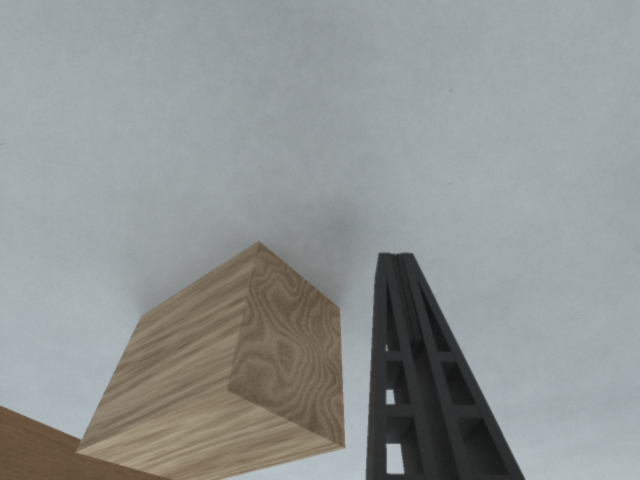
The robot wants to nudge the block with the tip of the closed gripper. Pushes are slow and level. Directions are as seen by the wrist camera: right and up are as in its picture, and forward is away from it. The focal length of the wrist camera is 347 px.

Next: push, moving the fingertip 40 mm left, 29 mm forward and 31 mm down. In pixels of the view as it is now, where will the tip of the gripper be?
(258, 351)

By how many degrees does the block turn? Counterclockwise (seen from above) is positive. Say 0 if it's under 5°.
0
